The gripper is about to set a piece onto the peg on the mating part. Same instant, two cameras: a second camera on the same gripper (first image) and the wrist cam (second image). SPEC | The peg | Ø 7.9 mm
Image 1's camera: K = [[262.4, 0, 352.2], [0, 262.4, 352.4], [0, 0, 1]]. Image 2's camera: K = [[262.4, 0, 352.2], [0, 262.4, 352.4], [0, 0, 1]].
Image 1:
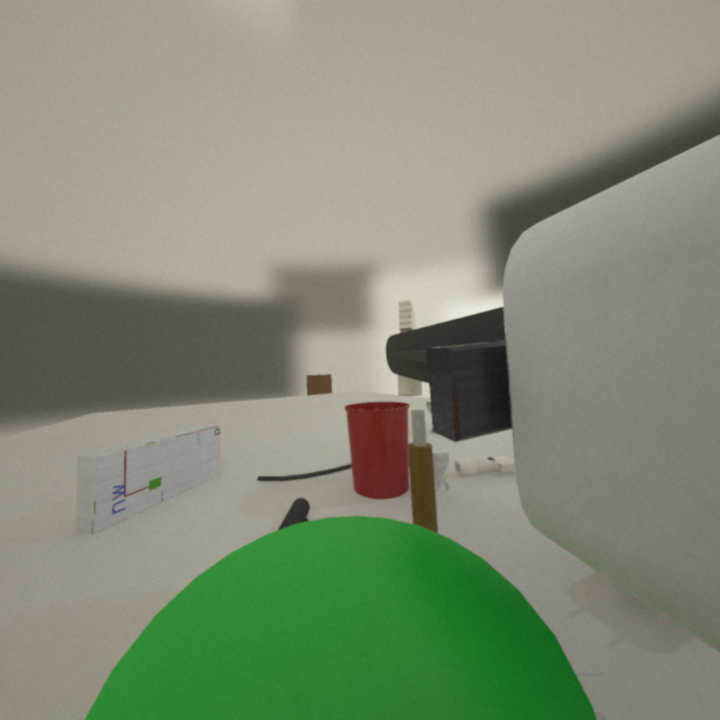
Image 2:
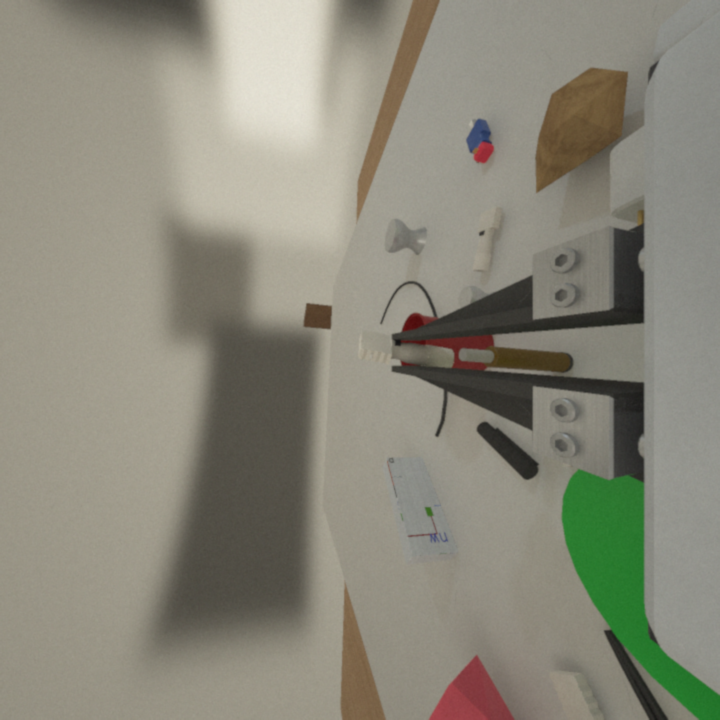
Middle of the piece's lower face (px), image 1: (410, 395)
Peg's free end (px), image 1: (417, 410)
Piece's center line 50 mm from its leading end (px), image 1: (407, 317)
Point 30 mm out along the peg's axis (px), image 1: (414, 361)
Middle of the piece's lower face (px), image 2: (448, 360)
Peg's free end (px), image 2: (462, 354)
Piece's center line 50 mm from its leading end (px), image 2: (371, 345)
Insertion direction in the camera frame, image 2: [0.97, 0.07, 0.22]
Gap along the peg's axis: 9.6 mm
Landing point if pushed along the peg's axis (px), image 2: (462, 361)
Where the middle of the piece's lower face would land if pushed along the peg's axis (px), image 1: (411, 411)
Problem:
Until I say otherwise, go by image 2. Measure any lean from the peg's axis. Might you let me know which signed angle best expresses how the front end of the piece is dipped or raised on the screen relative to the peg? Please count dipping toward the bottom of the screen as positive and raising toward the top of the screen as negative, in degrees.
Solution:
+7°
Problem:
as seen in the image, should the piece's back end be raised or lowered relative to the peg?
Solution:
it should be lowered.
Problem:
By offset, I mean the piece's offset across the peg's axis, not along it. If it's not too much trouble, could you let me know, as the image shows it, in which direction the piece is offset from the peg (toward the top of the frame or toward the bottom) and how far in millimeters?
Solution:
Toward the bottom of the frame, 4.4 mm
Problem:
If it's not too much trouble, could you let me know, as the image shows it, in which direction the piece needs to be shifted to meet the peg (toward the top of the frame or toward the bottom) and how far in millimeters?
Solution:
Toward the top of the frame, 4.4 mm
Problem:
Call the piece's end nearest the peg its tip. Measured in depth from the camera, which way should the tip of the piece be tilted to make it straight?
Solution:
Away from the camera
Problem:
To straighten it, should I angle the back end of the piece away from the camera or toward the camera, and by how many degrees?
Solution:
Toward the camera, 9 degrees
